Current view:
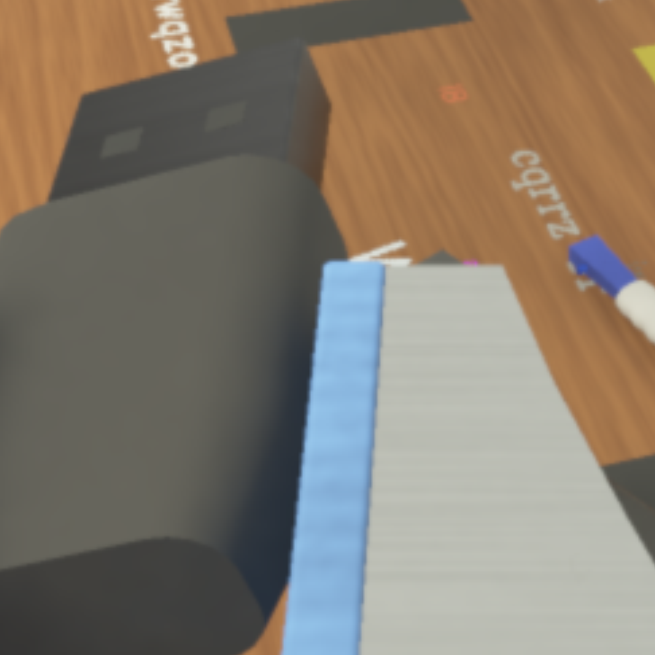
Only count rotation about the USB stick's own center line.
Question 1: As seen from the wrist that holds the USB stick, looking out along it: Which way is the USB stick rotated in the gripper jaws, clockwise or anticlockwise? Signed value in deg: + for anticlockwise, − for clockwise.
17
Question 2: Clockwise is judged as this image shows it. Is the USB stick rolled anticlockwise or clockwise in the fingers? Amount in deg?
17° anticlockwise
